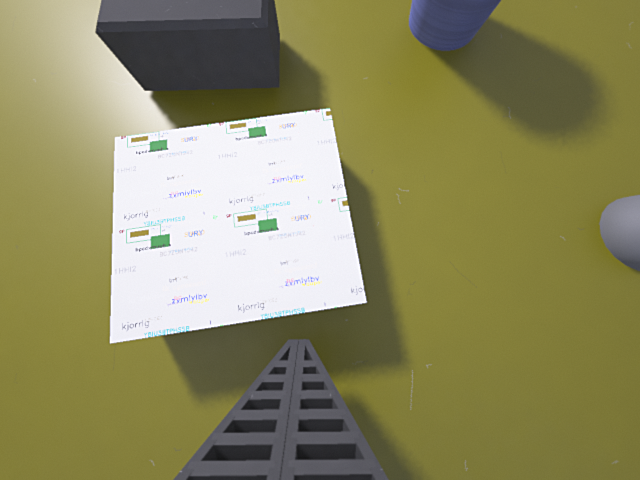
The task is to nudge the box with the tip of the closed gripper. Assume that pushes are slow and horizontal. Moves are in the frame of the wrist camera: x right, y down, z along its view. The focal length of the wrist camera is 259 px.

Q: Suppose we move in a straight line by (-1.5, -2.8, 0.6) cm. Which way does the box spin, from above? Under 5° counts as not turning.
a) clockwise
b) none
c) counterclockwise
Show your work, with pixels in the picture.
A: The push goes from (299, 346) to (267, 280).
In the picture, it goes mostly up.
The center of mass is at (242, 224). Projected to the push's height, it's at (234, 216).
The push's line passes through the center of mass.
Pushing up, through the center of mass, slides it with almost no turn.
Answer: b

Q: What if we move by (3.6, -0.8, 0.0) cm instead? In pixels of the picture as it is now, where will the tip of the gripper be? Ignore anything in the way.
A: (381, 328)
